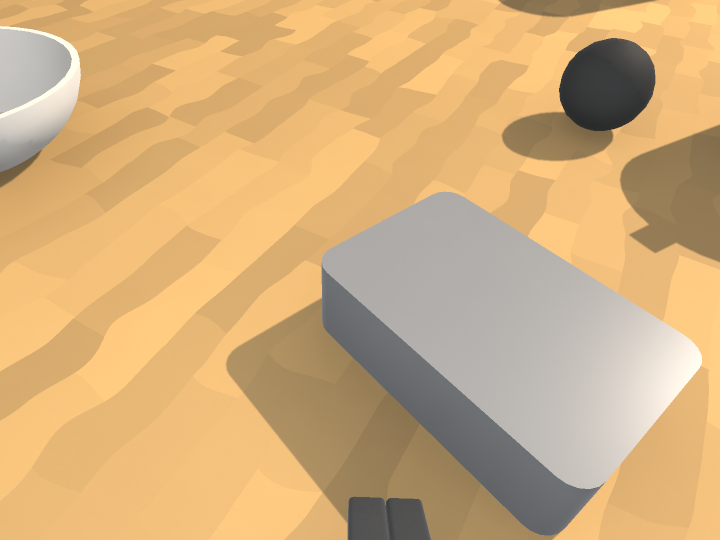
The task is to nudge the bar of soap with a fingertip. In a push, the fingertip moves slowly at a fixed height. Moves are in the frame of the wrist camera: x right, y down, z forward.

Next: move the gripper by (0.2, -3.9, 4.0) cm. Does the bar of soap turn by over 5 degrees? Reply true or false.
true
